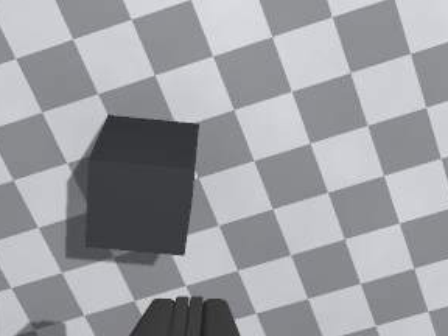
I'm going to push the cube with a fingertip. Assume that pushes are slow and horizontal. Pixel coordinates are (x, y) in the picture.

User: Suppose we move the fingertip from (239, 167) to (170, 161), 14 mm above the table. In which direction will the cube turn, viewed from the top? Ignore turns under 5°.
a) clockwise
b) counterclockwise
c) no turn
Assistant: b
